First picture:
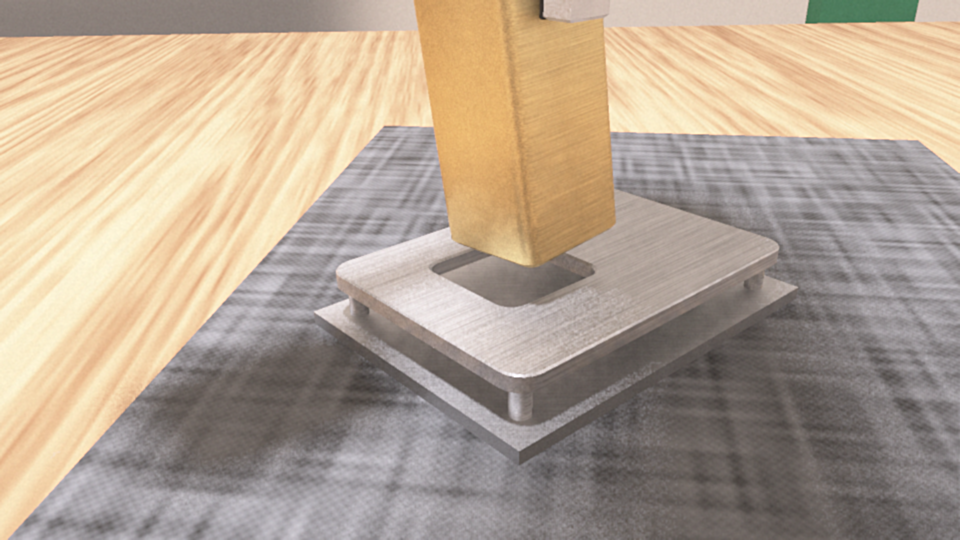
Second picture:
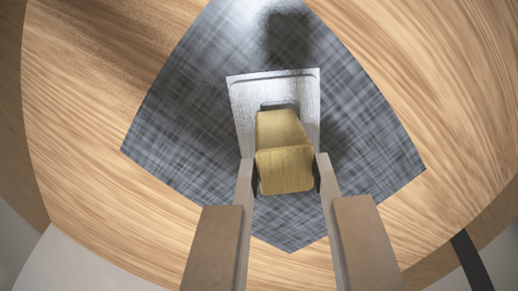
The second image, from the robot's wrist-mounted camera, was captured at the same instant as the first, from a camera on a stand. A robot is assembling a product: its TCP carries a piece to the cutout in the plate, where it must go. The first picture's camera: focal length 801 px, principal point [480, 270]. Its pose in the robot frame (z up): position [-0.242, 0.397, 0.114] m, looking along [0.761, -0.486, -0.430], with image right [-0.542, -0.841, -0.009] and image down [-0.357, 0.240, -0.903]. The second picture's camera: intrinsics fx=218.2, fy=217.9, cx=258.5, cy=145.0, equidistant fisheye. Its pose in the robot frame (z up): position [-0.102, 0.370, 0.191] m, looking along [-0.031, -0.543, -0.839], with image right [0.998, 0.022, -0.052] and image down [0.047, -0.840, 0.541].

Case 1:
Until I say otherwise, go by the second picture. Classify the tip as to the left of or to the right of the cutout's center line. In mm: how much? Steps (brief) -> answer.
Tip at [276, 128], cutout at [281, 119]
Gap along the axis ≈ 10.0 mm
Pushed straight in, it lands at [276, 122]
Its miss has a component of 5.3 px to the left
Scale that way ≈ 1.19 px/mm
Offset = 5.3 / 1.19 = 4.5 mm
Final answer: Left, 4.5 mm
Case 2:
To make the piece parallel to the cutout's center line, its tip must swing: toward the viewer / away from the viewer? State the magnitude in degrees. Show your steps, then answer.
If it were straight, the piece would be seen about 28° from end-on
It's seen about 23° from end-on
Its tail end leans 28 - 23 = 5° toward the viewer, so its tip points away from the viewer
Final answer: Toward, 5°
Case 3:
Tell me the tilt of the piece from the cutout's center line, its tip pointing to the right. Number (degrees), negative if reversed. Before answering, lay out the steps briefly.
Tip at [276, 128]
50 mm back along its center line: [283, 160]
If it were straight, that would be at [277, 167]
The difference has a component of 6.4 px to the right
At about 1.65 px/mm, that's 6.4 / 1.65 = 3.9 mm
Its tail end leans asin(3.9 / 50) = 4° that way, so its tip points to the left
Final answer: -4
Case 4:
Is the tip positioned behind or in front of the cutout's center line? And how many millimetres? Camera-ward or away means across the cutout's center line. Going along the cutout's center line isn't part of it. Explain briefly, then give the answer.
The second picture: tip at [276, 128], cutout at [281, 119]
The first picture: tip at [533, 233], cutout at [512, 267]
Let g be the gap along the axis, d the offset away from the second picture's camera, and s the offset to the right in the second picture
s ≈ -4.4 mm
In the second picture it looks 6.8 mm out along the axis: 0.44 g + 0.9 d + 0.02 s = 6.8
In the first picture it looks 8.4 mm out along the axis: 0.9 g + 0.29 d + 0.32 s = 8.4
Solving: g = 10.0 mm, d = 2.8 mm
Final answer: Behind, 2.8 mm
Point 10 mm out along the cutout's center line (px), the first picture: [513, 231]
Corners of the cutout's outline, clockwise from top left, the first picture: [424, 265], [514, 233], [602, 269], [509, 309]
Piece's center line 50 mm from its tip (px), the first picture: [510, 28]
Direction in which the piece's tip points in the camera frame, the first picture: [0.13, 0.90, 0.43]
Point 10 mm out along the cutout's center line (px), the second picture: [281, 124]
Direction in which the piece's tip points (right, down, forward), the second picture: [-0.02, -0.45, 0.89]
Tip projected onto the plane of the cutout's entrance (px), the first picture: [532, 270]
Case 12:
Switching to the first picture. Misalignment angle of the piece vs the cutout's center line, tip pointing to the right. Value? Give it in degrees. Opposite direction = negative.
7
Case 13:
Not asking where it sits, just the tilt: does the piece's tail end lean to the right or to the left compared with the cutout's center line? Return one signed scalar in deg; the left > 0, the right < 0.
7
